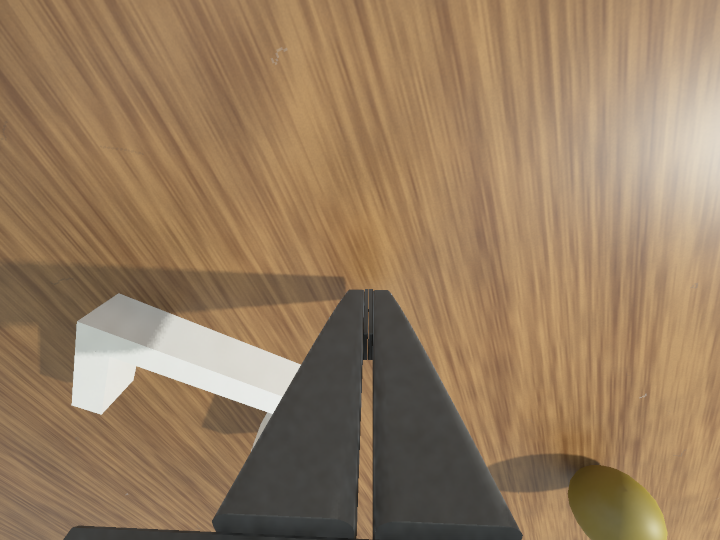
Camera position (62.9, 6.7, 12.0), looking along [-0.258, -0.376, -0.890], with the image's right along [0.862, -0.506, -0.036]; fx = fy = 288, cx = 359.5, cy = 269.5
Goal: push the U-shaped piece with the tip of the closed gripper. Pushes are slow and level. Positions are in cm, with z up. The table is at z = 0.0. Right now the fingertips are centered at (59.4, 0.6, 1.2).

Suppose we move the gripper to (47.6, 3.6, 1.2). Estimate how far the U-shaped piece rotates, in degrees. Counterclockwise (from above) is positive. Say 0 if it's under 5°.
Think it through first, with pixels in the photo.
The push goes from (368, 300) to (141, 351).
In the photo, it goes mostly left.
The center of mass is at (204, 377).
The push's line passes above the center of mass.
Pushing left, above the center of mass, turns it counterclockwise.
Answer: 20
